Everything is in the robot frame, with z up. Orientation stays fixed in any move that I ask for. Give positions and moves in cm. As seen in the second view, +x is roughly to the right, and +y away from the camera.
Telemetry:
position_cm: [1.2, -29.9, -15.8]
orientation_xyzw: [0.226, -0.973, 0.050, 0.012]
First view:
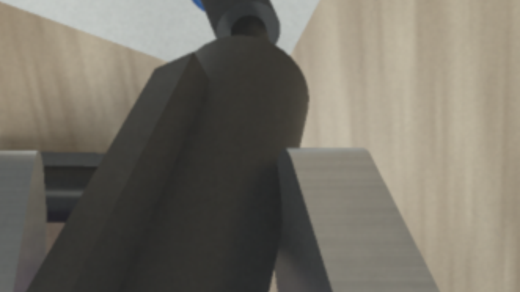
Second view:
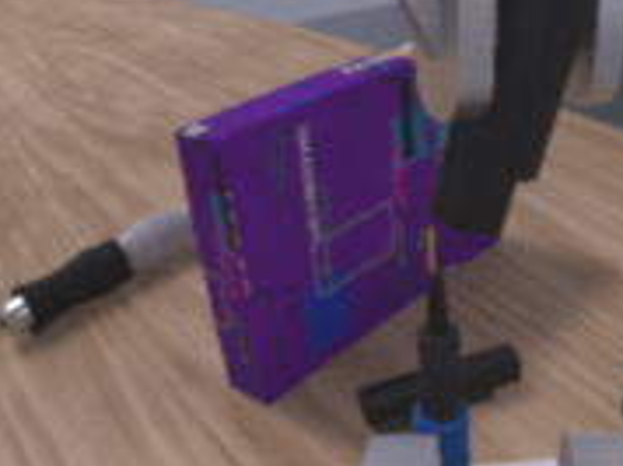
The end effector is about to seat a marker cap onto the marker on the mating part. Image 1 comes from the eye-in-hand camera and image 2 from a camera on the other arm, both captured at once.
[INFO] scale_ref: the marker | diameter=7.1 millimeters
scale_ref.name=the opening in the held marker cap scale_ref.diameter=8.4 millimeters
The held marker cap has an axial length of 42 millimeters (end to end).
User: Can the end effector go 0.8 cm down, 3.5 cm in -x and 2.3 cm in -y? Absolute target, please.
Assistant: [-2.3, -32.2, -16.6]
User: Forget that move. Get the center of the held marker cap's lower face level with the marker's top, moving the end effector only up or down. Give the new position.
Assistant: [1.2, -29.9, -16.6]
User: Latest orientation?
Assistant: [0.226, -0.973, 0.050, 0.012]
